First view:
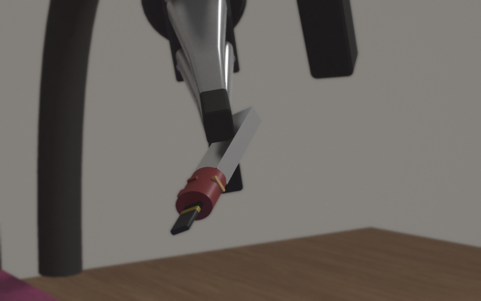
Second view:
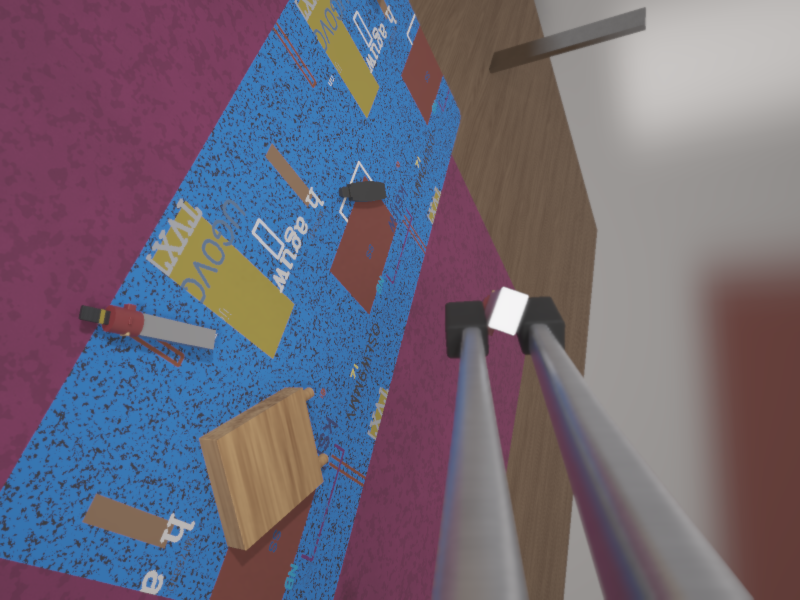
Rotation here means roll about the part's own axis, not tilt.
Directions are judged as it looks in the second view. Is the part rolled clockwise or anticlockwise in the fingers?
clockwise
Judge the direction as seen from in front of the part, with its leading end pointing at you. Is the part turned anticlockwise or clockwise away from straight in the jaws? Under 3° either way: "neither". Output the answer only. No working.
anticlockwise
